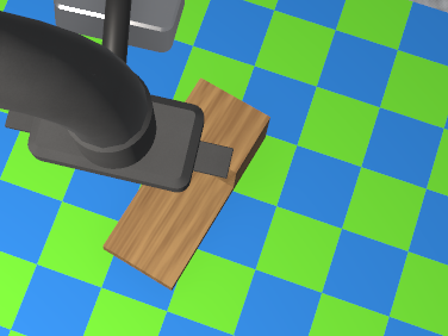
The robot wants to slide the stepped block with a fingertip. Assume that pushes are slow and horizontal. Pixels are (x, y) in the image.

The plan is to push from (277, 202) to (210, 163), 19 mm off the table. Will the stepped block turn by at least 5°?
No.
